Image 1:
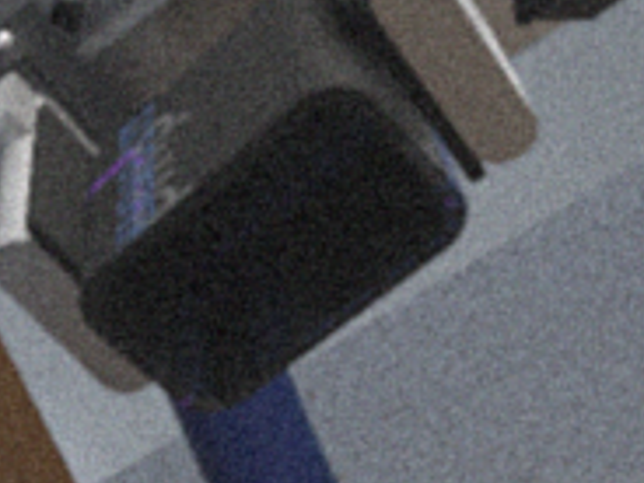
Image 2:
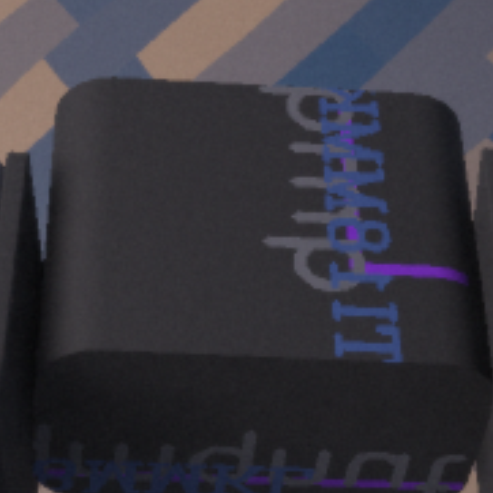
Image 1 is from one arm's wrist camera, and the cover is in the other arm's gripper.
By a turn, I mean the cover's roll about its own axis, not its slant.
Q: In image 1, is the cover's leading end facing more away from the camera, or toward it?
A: toward

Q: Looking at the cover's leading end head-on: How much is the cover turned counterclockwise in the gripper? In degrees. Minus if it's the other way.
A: +6
